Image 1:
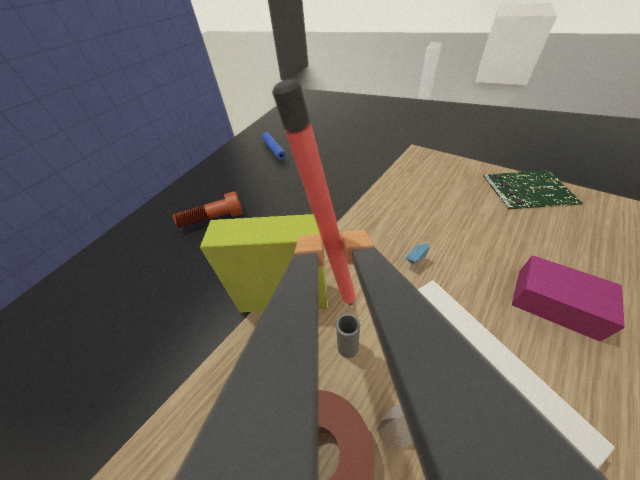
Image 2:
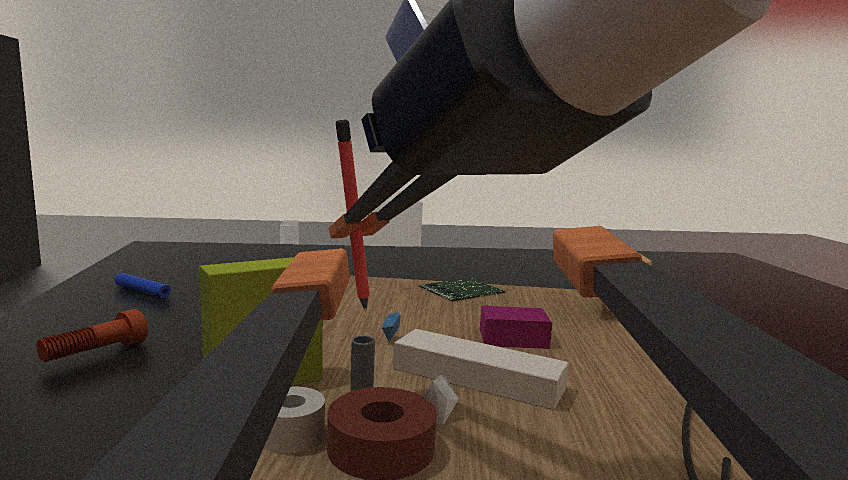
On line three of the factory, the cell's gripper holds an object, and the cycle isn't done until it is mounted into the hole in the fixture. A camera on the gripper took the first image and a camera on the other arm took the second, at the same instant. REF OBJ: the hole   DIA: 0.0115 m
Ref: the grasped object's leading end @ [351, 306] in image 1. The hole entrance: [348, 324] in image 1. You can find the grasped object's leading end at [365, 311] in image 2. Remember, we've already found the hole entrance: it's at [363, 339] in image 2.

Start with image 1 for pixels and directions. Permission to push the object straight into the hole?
No. Tilt the object's rear end 9° right, pivoting on its leading end. Move the object 2 mm left and 2 mm closer to the camera. Then slide it straight in.
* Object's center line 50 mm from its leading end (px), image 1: [334, 247]
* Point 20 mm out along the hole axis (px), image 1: [348, 307]
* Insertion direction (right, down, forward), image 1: [0.08, 0.68, 0.73]
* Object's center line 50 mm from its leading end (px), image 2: [355, 231]
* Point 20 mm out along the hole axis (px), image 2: [364, 308]
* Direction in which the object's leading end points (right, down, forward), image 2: [0.08, 0.95, 0.30]
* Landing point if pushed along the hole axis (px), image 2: [364, 338]
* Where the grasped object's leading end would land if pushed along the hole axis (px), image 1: [351, 320]
